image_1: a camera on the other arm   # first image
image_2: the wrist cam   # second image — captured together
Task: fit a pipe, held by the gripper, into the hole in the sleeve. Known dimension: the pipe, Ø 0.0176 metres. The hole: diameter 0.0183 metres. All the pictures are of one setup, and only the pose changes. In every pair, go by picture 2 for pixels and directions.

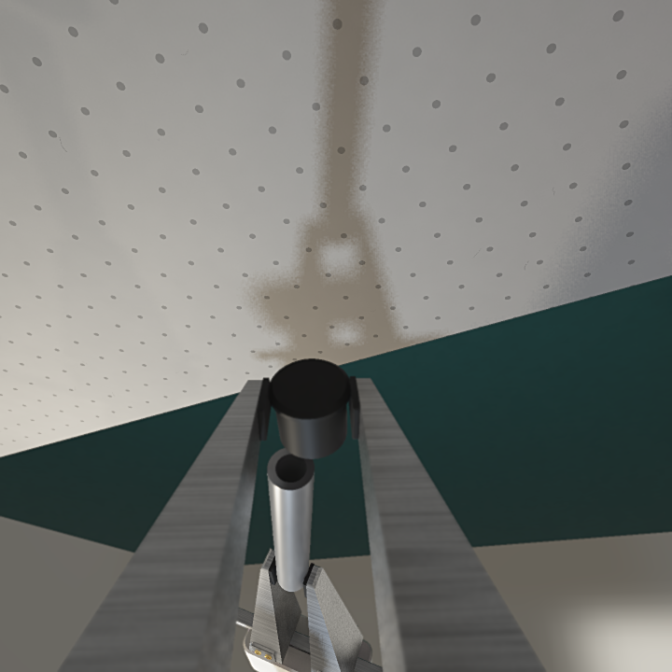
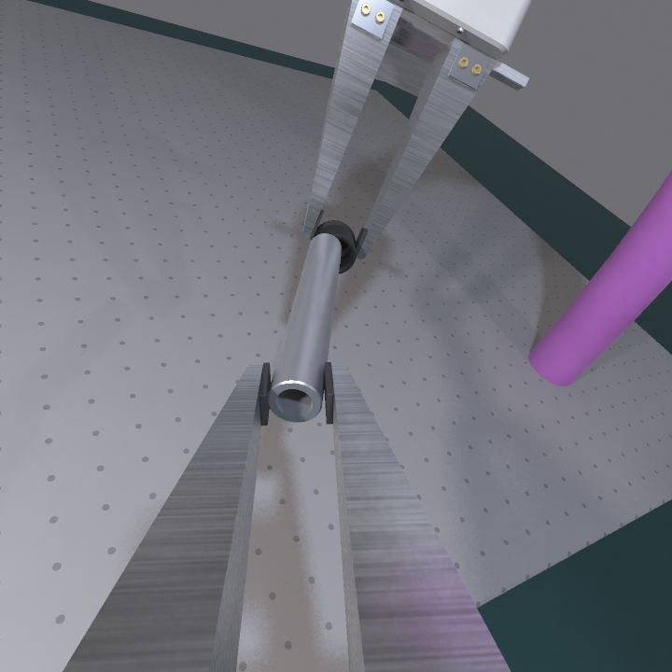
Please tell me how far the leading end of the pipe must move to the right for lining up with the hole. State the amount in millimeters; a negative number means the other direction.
5.0
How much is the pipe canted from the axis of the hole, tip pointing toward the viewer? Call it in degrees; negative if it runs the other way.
3

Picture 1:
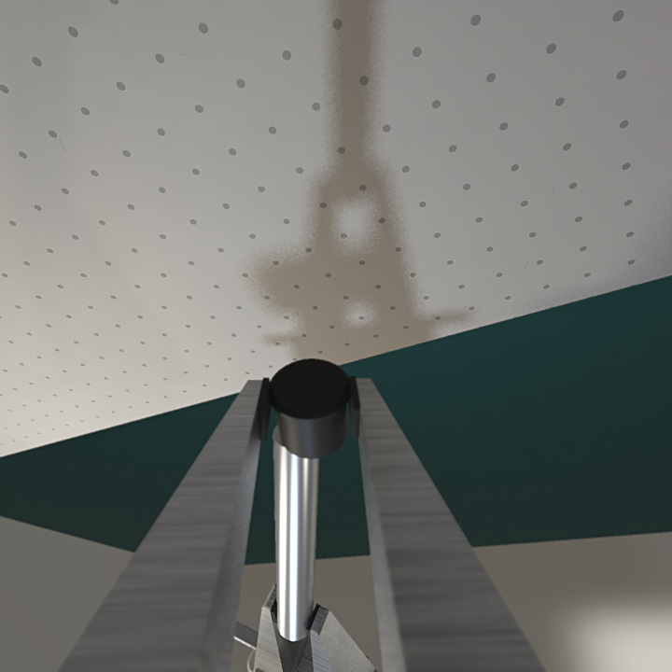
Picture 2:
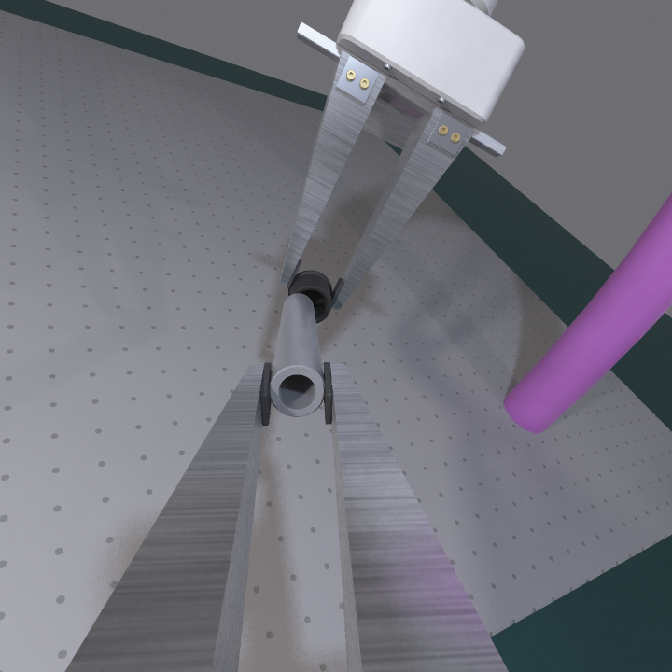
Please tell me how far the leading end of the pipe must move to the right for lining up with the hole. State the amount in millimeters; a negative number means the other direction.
7.0
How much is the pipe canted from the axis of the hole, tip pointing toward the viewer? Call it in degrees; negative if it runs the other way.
-12
